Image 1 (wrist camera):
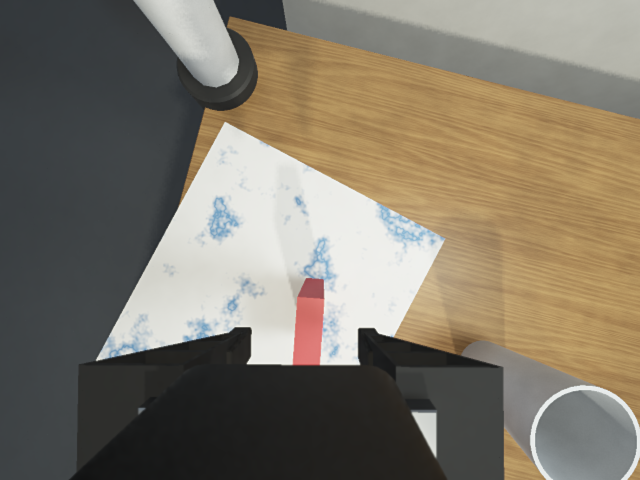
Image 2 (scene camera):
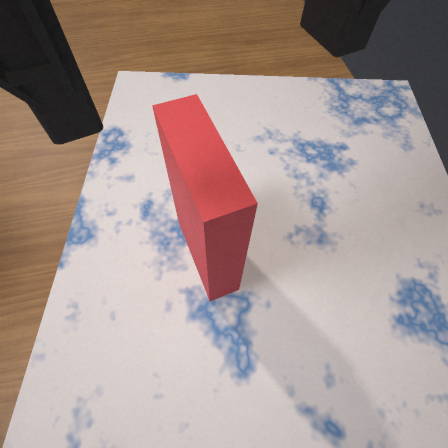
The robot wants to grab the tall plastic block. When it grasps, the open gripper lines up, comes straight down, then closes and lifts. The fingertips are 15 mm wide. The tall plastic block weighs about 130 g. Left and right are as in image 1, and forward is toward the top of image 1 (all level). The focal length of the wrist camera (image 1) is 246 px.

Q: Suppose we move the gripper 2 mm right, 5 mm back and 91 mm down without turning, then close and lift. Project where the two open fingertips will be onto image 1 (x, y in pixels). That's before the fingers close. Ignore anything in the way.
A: [280, 310] and [345, 310]

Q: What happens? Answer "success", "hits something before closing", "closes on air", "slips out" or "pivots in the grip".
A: success
